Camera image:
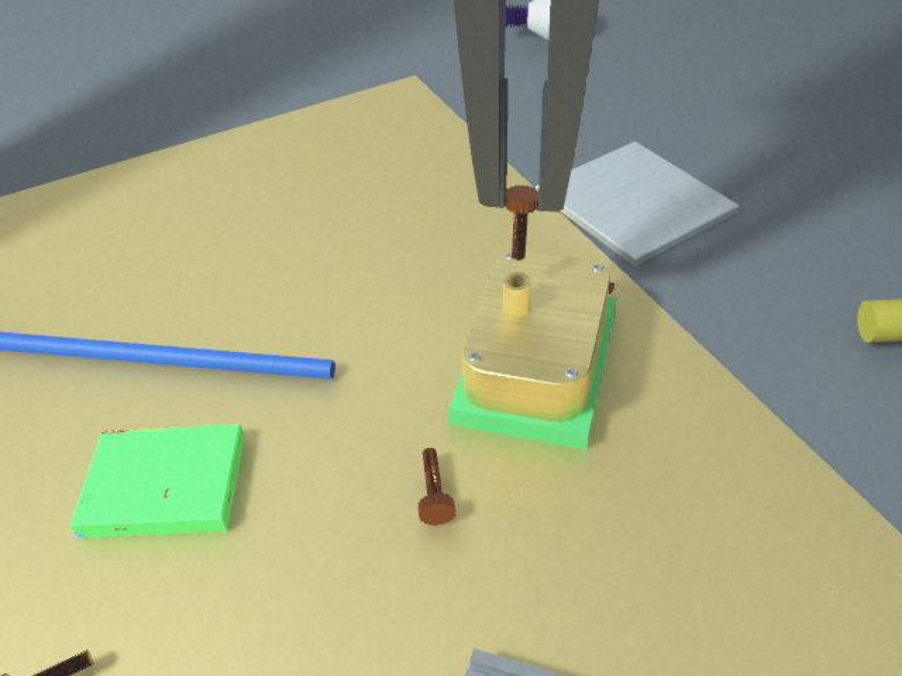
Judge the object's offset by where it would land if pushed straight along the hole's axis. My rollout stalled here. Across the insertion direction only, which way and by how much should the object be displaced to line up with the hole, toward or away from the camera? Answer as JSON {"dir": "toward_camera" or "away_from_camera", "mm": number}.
{"dir": "toward_camera", "mm": 11}
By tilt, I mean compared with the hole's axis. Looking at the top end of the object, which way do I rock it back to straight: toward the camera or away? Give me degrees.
Toward the camera, 5.0°
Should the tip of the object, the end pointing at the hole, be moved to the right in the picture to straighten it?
Yes
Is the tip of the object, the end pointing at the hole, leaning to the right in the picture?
No
